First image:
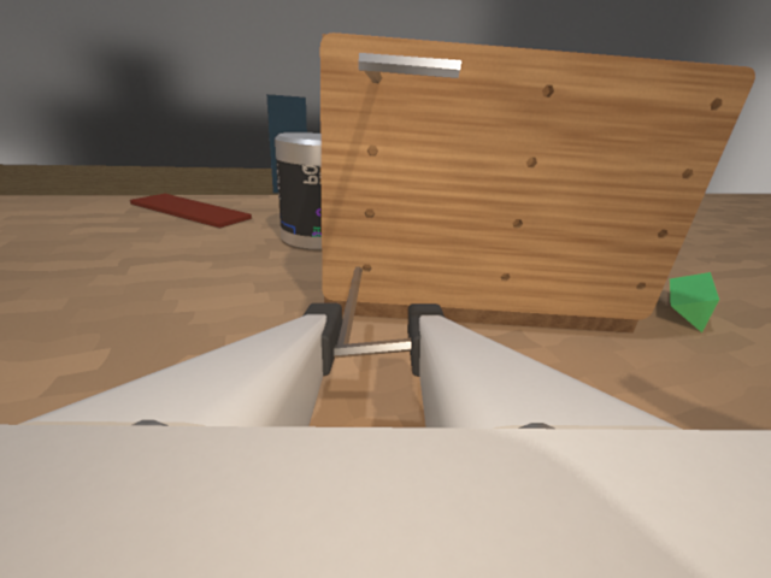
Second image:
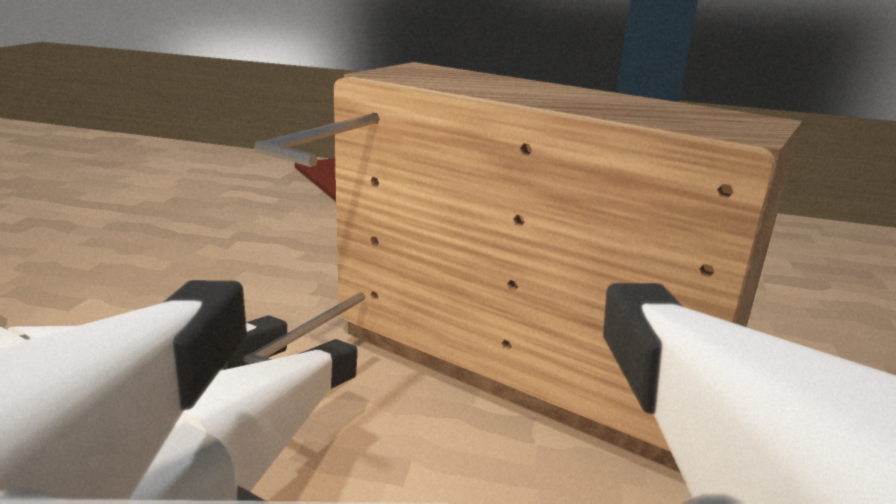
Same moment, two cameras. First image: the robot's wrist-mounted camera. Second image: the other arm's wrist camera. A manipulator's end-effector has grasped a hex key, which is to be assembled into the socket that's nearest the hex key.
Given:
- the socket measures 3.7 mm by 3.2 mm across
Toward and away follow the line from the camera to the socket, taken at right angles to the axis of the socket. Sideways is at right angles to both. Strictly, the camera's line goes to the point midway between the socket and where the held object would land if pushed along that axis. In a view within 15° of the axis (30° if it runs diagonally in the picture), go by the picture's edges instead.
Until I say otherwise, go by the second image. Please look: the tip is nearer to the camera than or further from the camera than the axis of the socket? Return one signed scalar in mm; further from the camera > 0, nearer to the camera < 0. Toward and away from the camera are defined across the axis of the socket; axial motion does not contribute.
2.0
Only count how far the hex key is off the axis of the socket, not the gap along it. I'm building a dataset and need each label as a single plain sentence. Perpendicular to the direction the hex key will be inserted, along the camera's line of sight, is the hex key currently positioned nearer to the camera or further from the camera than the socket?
It is positioned further from the camera.
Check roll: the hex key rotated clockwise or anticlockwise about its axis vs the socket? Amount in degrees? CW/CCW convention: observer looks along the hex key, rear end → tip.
Can't tell exactly from this view: probably between 15 degrees clockwise and 19 degrees anticlockwise. I'd look again from closer, or from another side.
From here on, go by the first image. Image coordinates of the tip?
(358, 269)
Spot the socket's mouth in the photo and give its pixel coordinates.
(366, 268)
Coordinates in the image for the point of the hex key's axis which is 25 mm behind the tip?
(351, 303)
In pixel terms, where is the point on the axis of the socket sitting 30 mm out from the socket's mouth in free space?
(361, 308)
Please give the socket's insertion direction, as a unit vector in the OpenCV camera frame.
[0.01, -0.44, 0.90]
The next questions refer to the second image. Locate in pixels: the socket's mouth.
(374, 296)
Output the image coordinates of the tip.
(362, 295)
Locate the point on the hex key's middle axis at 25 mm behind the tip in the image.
(310, 325)
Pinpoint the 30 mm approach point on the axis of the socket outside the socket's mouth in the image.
(313, 332)
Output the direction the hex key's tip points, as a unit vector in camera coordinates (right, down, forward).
[0.55, -0.32, 0.77]
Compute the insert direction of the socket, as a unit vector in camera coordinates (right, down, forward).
[0.54, -0.32, 0.78]
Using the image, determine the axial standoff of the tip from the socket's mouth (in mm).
2.8
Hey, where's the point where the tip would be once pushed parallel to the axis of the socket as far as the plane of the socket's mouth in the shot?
(367, 292)
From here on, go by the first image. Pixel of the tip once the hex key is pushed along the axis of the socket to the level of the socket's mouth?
(359, 266)
